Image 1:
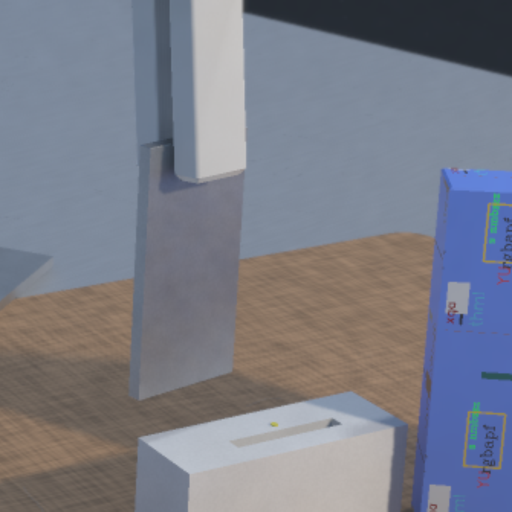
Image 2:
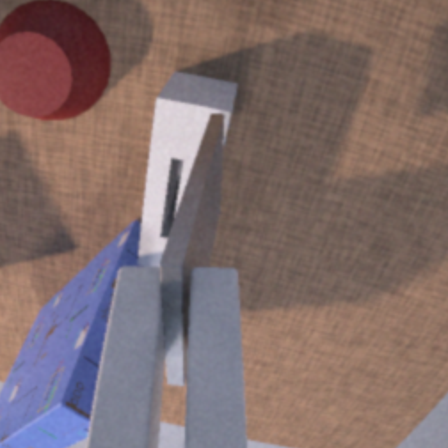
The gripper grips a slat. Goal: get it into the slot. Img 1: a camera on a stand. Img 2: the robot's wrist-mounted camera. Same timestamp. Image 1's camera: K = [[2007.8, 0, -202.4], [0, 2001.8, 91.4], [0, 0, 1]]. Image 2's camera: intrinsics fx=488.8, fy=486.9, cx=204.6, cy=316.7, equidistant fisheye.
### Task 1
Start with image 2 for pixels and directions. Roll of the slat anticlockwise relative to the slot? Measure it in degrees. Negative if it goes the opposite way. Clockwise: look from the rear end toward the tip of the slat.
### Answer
+9
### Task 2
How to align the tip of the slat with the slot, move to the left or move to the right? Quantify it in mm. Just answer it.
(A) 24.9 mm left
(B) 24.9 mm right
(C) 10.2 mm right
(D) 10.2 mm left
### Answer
D
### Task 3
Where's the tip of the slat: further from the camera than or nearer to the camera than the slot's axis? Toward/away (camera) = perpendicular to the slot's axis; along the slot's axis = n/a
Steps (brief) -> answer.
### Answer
Image 2: tip at (216, 164), slot at (171, 200)
Image 1: tip at (181, 384), slot at (286, 432)
Let g be the gap along the axis, d the offset away from image 2's camera, and s the offset to the right in image 2
s ≈ 10.2 mm
In image 2 it looks -14.8 mm out along the axis: 0.56 g + 0.83 d - 0.04 s = -14.8
In image 1 it looks 9.7 mm out along the axis: 0.91 g + 0.23 d + 0.36 s = 9.7
Solving: g = 13.3 mm, d = -26.3 mm
Answer: nearer
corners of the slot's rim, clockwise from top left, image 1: (228, 441), (332, 417), (342, 424), (238, 447)
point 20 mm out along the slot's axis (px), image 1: (290, 363)
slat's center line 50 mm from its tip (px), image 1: (190, 205)
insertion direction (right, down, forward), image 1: [0.00, 0.96, 0.28]
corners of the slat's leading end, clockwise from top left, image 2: (211, 112), (224, 113), (220, 211), (208, 210)
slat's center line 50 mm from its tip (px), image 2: (189, 270)
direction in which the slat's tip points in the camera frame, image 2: [0.13, -0.71, 0.70]
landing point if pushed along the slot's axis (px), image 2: (220, 145)
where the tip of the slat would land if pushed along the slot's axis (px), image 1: (178, 430)
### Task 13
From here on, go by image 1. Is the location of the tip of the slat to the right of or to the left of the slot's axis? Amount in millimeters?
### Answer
left, 27.7 mm
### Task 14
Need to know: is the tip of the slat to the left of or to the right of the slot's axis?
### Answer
left
